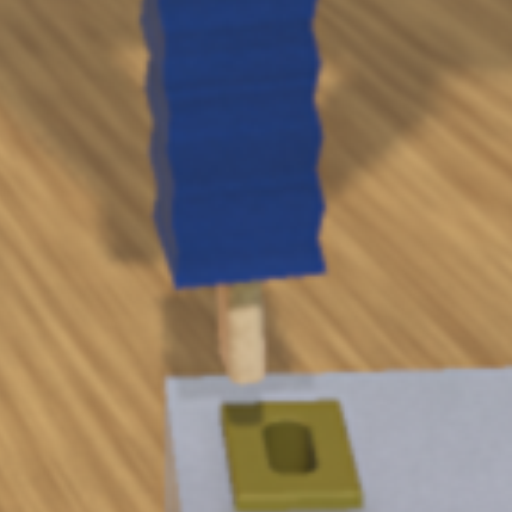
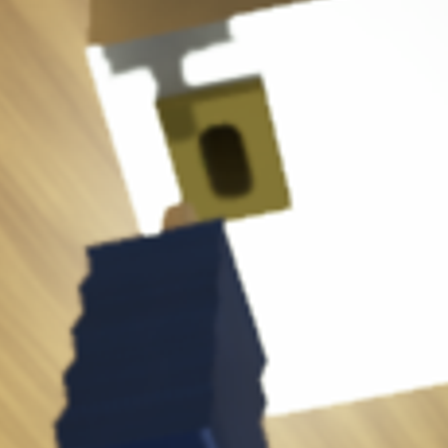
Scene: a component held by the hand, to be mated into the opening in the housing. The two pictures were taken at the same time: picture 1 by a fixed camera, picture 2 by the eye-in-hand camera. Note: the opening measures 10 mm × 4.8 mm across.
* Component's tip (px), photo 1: (242, 365)
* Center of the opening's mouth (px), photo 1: (289, 445)
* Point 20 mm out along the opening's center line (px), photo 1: (296, 268)
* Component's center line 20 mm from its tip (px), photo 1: (233, 172)
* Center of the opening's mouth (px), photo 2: (226, 162)
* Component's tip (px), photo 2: (185, 234)
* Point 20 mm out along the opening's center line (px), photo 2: (235, 279)
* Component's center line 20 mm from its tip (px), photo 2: (175, 350)
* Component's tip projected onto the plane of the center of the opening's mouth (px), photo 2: (183, 177)
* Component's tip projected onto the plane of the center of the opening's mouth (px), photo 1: (240, 452)
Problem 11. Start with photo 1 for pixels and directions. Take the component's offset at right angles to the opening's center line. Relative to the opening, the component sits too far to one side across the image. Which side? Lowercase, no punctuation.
left
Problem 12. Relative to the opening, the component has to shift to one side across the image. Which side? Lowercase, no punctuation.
right
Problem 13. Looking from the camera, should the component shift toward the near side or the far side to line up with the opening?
Far side
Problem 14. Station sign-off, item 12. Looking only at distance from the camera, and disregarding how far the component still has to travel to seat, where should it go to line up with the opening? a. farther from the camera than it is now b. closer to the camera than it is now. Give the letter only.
a
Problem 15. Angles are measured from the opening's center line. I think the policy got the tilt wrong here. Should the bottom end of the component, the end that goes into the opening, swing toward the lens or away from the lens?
away
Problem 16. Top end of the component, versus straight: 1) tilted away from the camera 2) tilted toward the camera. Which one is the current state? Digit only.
1
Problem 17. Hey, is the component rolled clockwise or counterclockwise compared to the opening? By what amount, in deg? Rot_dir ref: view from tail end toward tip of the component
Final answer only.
3 deg counterclockwise
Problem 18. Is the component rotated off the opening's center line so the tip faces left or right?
Right
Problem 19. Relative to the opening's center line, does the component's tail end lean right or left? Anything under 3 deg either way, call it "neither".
Left
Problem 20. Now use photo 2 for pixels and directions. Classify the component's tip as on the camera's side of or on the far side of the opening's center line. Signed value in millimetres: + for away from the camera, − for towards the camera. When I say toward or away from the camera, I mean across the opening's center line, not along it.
1.7
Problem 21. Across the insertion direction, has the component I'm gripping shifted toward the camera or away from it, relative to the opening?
It has shifted away from the camera.
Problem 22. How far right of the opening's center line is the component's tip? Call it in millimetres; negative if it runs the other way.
-4.8
